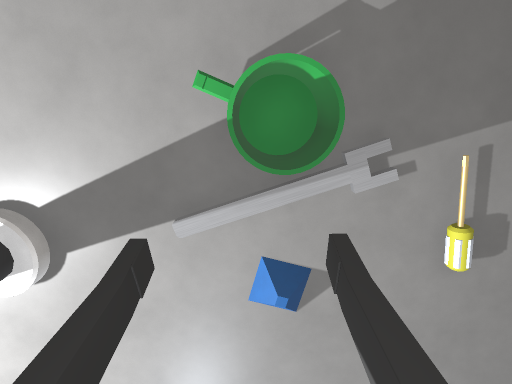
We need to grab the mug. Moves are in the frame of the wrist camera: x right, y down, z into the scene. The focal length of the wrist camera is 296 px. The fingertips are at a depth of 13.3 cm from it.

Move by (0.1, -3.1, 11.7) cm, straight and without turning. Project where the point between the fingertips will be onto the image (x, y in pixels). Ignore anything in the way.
(247, 186)

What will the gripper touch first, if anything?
Nothing

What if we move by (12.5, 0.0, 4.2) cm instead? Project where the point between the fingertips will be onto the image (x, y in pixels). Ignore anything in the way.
(455, 237)

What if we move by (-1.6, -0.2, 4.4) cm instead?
(216, 233)

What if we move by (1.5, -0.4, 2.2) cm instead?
(270, 235)

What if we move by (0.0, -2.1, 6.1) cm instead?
(244, 200)
